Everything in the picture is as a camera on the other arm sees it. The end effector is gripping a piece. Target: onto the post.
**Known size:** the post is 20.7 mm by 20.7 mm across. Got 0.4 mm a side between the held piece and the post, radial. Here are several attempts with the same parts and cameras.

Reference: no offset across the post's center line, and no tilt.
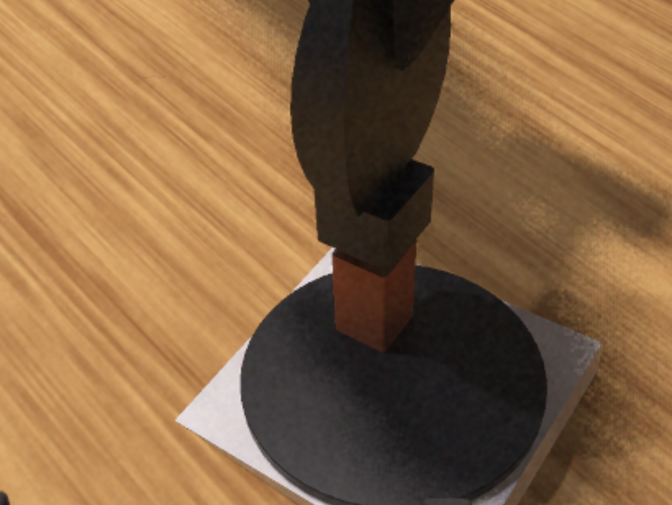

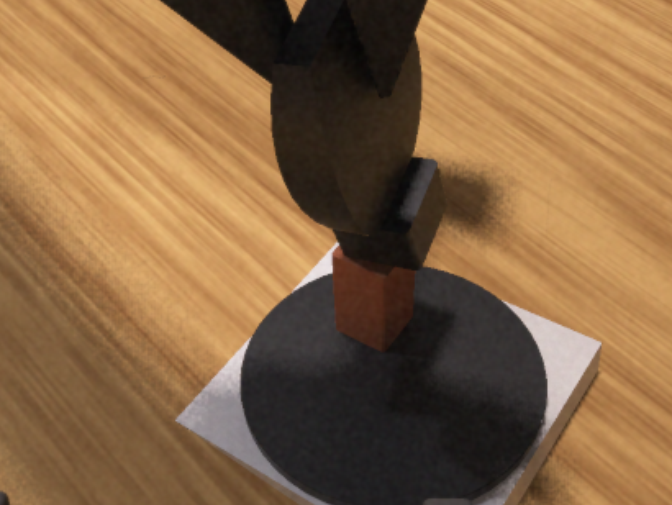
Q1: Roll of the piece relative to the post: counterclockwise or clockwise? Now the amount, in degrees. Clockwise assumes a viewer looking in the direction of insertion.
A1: Counterclockwise, 9°
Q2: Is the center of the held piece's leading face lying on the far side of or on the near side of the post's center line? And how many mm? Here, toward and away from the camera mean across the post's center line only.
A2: Far side, 3 mm
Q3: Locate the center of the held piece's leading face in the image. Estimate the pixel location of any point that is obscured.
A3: x=395, y=228

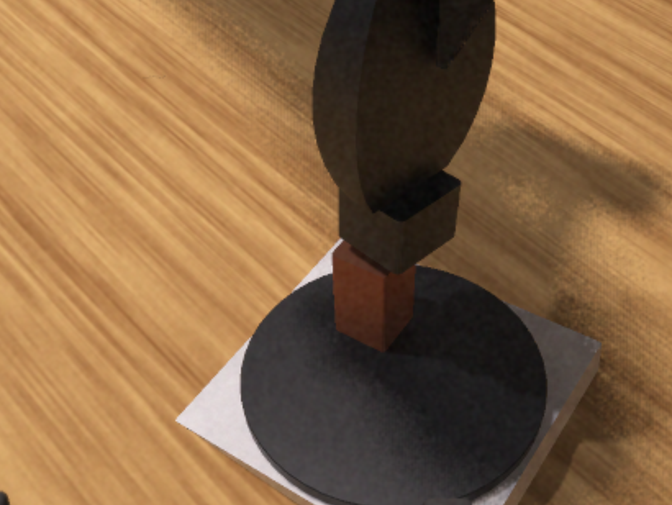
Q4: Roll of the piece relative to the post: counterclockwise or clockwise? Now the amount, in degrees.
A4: Clockwise, 13°
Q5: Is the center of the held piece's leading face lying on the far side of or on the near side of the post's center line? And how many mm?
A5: 0 mm
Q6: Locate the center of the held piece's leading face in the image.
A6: x=396, y=235

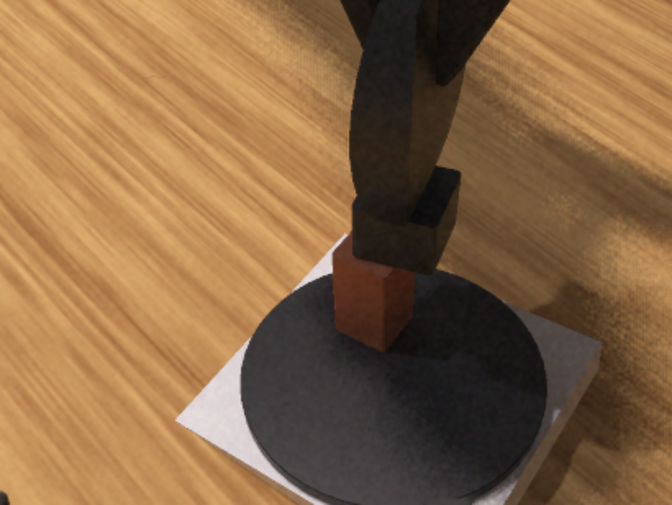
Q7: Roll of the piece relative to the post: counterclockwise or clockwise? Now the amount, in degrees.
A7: Counterclockwise, 12°
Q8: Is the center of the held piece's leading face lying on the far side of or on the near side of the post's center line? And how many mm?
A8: Far side, 4 mm
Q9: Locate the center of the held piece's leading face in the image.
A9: x=404, y=238

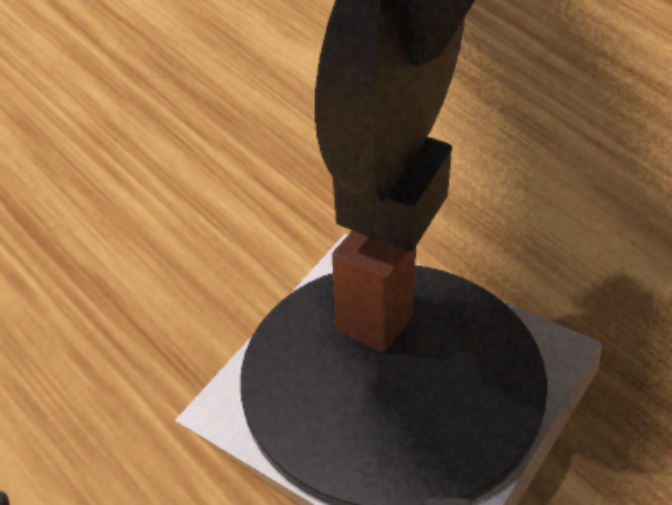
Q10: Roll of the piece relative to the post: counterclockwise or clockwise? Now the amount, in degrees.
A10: Counterclockwise, 4°
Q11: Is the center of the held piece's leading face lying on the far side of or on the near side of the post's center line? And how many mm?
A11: Far side, 4 mm
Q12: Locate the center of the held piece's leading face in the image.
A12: x=391, y=208

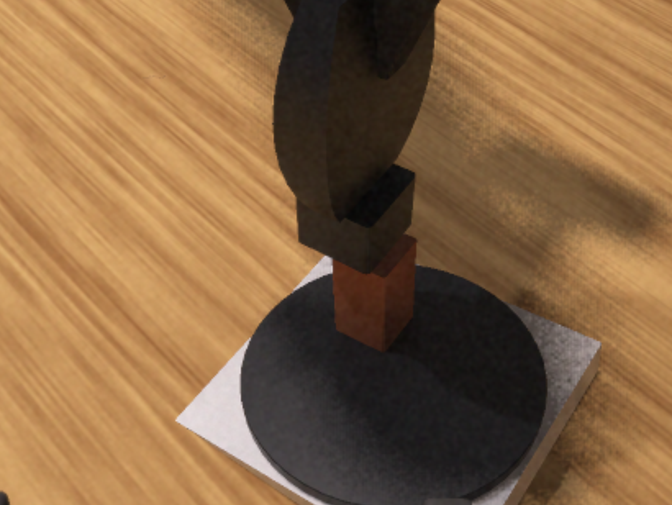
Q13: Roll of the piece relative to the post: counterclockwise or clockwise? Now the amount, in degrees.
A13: 0°
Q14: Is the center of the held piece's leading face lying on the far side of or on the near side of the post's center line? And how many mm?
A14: 0 mm
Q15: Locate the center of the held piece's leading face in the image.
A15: x=354, y=231

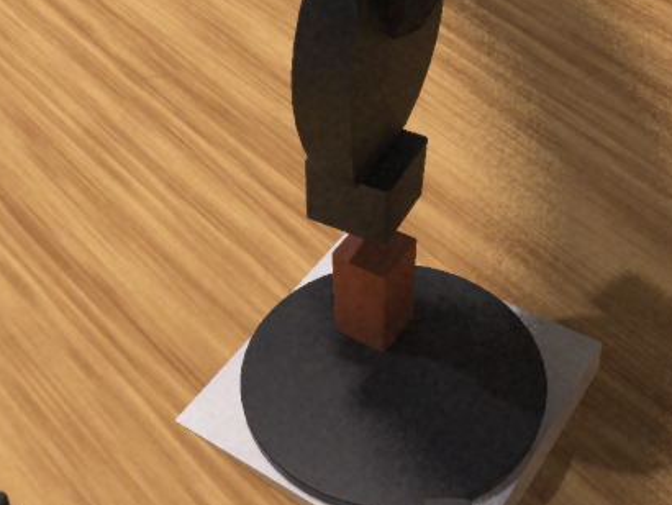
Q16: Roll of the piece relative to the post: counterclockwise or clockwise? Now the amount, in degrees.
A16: Counterclockwise, 6°
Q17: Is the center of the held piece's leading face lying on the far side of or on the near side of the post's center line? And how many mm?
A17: Near side, 2 mm
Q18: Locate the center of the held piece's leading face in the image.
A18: x=364, y=204
